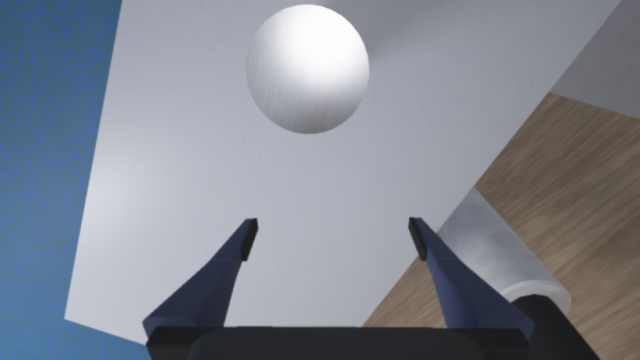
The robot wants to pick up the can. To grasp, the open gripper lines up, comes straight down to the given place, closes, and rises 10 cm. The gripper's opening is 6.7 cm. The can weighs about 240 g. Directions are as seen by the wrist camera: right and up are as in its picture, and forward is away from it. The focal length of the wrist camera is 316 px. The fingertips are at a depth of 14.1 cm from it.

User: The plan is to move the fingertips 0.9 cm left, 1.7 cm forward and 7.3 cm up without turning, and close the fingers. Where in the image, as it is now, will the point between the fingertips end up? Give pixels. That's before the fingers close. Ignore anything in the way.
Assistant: [312, 71]

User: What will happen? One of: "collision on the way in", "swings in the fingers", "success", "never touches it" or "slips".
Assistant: success

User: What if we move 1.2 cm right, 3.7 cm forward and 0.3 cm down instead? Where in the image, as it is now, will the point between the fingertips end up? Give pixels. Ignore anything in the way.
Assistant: [350, 219]

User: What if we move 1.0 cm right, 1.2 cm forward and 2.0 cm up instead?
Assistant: [351, 177]
